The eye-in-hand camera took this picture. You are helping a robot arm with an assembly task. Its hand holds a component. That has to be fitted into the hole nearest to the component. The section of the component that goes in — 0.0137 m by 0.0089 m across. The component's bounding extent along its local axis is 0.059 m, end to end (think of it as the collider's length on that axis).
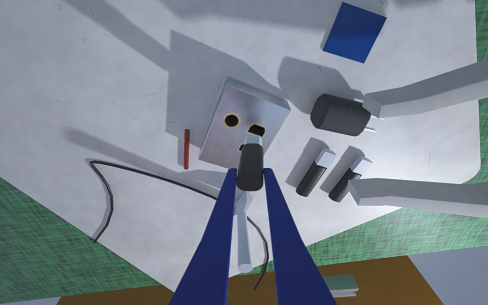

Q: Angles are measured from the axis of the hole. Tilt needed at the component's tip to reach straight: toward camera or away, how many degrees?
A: Toward, 9°
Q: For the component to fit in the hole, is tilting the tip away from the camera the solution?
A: No
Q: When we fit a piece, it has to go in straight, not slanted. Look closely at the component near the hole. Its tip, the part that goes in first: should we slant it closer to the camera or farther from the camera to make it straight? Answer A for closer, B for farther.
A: A
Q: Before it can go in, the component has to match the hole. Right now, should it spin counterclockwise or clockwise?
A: clockwise
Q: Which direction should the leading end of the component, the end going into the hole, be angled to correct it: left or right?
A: left
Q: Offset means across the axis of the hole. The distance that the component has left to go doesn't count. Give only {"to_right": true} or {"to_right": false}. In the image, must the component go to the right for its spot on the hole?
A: {"to_right": true}
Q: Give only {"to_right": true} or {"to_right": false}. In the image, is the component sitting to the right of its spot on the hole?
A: {"to_right": false}
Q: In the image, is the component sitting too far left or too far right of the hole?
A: Left
